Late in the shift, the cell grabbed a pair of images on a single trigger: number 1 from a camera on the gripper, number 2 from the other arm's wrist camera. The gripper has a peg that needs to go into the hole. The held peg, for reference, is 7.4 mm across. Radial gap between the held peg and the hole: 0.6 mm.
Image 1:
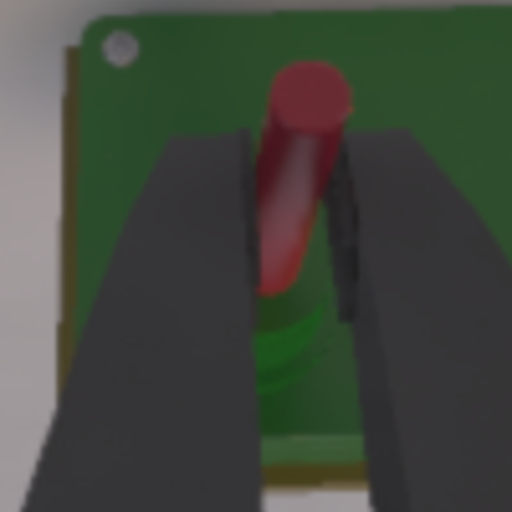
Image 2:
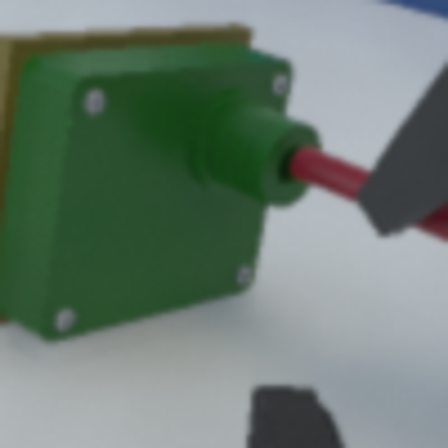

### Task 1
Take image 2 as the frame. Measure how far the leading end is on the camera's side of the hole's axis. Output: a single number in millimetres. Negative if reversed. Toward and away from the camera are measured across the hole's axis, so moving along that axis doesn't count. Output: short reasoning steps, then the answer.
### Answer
Image 2: leading end at (302, 162), hole at (292, 166)
Image 1: leading end at (266, 264), hole at (254, 255)
Let g be the gap along the axis, d the offset away from image 2's camera, and s the offset downward in image 2
s ≈ -1.6 mm
In image 2 it looks 1.5 mm out along the axis: 0.82 g + 0.58 d = 1.5
In image 1 it looks 1.5 mm across the axis (right is positive): -0.99 d + 0.15 s = 1.5
Solving: g = 3.1 mm, d = -1.8 mm
Final answer: +1.8
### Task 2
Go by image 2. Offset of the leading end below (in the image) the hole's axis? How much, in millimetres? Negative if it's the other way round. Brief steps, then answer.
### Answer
Leading end at (302, 162), hole at (292, 166)
Gap along the axis ≈ 3.1 mm
Pushed straight in, it lands at (291, 157)
Its miss has a component of 7.8 px toward the top of the picture
Scale that way ≈ 4.73 px/mm
Offset = 7.8 / 4.73 = 1.6 mm
Final answer: -1.6
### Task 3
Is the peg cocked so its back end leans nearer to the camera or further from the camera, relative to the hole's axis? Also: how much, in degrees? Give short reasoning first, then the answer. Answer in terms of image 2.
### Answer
Leading end at (302, 162)
30 mm back along its center line: (417, 209)
If it were straight, that would be at (419, 209)
The difference has a component of 1.6 px nearer to the camera
At about 2.57 px/mm, that's 1.6 / 2.57 = 0.6 mm
Its back end leans asin(0.6 / 30) = 1° that way, so its leading end points further from the camera
Final answer: nearer, 1°
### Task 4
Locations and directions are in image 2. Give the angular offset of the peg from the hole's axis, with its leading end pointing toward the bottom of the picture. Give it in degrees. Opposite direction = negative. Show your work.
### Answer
Leading end at (302, 162)
30 mm back along its center line: (417, 209)
If it were straight, that would be at (419, 209)
The difference has a component of 1.0 px toward the bottom of the picture
At about 5.14 px/mm, that's 1.0 / 5.14 = 0.2 mm
Its back end leans asin(0.2 / 30) = 0° that way
Final answer: 0
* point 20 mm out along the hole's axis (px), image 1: (265, 196)
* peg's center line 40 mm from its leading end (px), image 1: (301, 132)
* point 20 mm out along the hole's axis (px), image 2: (367, 197)
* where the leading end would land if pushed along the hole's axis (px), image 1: (264, 273)
